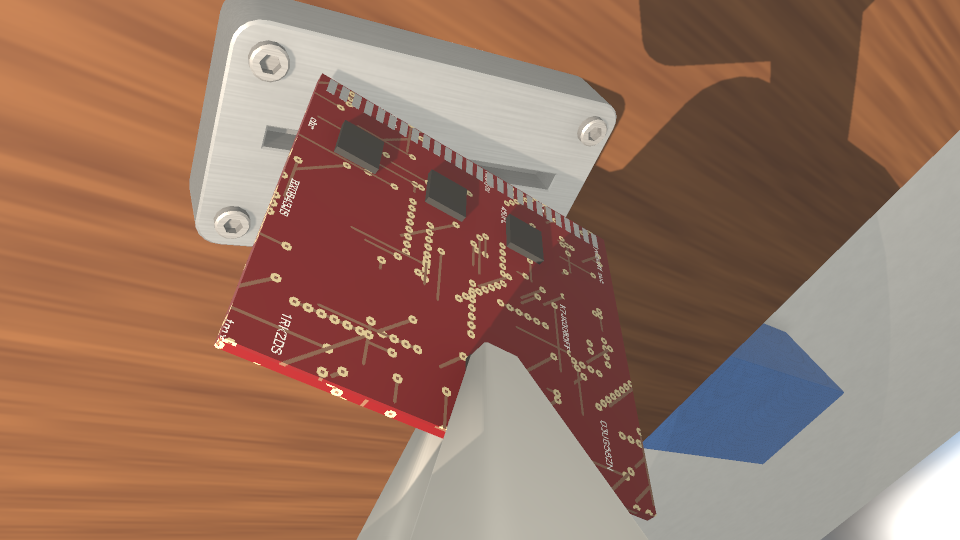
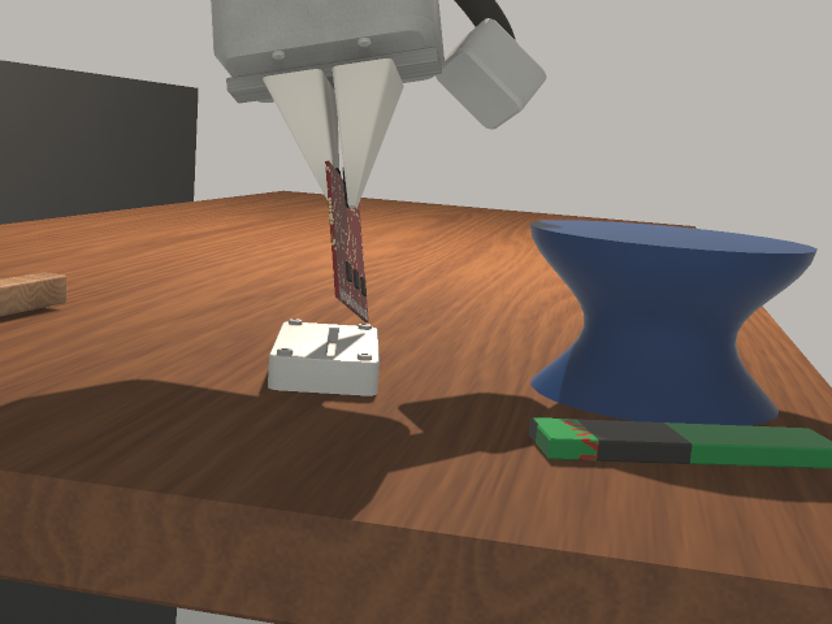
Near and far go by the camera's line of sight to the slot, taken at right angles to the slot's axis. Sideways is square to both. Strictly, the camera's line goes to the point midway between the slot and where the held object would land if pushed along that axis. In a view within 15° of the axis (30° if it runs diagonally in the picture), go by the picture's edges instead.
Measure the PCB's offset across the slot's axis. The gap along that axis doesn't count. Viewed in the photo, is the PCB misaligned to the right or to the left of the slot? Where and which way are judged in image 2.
Right
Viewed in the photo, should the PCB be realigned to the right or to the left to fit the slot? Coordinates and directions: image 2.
Left
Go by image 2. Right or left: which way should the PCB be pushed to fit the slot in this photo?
It should be pushed to the left.
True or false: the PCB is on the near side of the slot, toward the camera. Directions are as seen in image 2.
True
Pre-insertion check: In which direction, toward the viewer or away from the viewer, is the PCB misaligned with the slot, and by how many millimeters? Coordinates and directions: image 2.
Toward the viewer, 1 mm
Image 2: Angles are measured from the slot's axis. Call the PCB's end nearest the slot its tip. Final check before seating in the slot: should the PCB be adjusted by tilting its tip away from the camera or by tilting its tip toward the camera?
It should be adjusted by tilting its tip 21° away from the camera.
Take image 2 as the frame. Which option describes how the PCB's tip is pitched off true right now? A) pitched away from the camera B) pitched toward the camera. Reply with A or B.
B
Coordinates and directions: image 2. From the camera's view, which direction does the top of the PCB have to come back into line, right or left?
Right
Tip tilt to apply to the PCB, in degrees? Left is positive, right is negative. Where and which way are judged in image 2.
+8°
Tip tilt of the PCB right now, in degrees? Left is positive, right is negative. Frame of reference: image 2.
-8°
